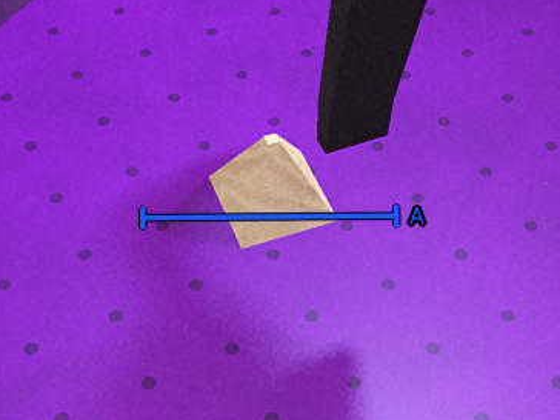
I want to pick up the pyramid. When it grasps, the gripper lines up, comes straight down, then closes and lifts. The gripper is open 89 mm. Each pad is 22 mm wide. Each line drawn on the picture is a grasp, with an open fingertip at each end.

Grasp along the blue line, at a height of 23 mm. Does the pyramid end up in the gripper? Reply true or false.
false
